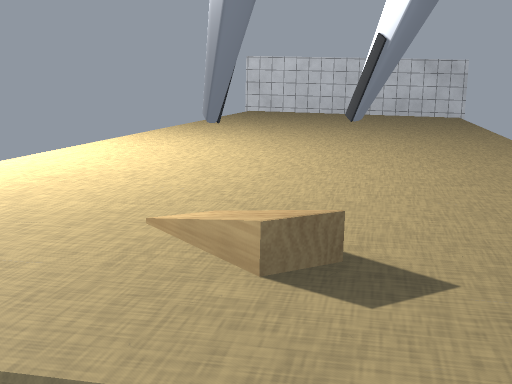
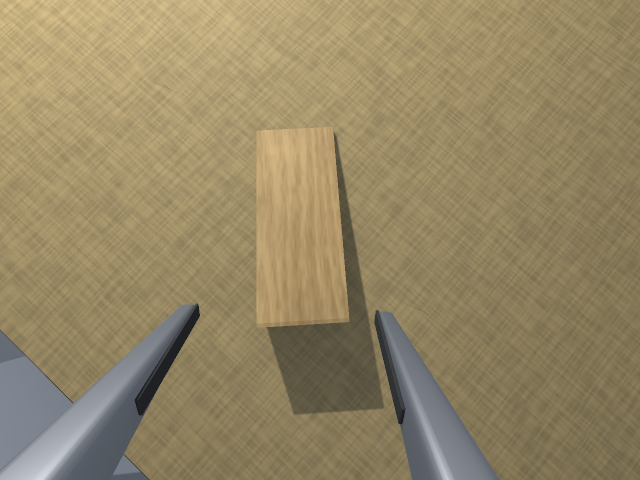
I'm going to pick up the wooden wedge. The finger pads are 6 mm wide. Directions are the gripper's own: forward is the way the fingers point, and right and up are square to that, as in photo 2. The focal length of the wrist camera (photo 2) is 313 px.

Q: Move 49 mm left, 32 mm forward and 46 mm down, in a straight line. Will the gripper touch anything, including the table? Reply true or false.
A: false

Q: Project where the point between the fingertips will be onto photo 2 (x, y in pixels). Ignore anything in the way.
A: (200, 344)

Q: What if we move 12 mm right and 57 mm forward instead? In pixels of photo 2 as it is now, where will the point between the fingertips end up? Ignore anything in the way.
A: (321, 249)

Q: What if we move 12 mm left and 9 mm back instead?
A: (251, 326)

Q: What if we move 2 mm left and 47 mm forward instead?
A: (293, 256)

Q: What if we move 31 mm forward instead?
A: (294, 272)
